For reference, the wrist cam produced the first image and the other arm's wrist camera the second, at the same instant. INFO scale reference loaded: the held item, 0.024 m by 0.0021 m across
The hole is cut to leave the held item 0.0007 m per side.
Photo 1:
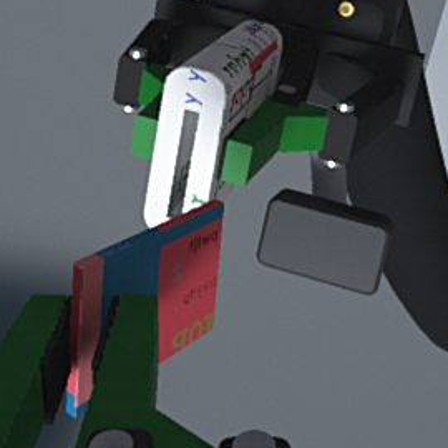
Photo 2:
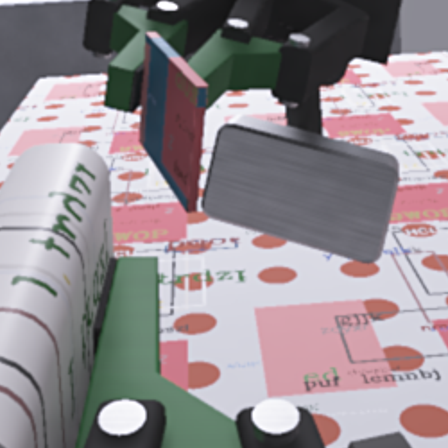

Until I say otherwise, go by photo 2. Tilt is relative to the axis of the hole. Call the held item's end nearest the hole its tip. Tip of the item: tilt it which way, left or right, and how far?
21° to the left
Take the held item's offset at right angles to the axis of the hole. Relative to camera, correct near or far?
Far
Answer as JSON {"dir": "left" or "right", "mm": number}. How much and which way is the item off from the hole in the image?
{"dir": "right", "mm": 16}
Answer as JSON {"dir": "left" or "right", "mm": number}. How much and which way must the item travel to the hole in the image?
{"dir": "left", "mm": 16}
